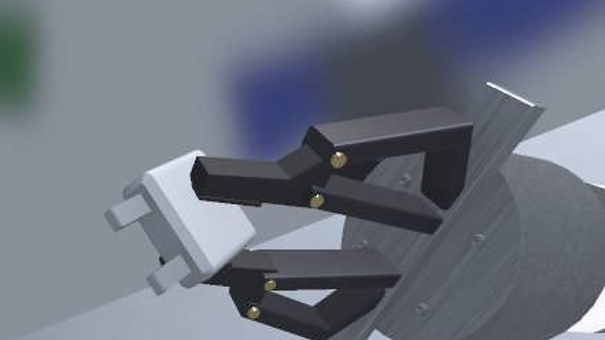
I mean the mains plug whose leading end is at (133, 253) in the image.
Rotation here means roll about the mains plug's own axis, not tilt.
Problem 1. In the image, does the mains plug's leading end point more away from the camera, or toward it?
Toward
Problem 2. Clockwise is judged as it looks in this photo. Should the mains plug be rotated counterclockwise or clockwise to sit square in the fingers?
Counterclockwise
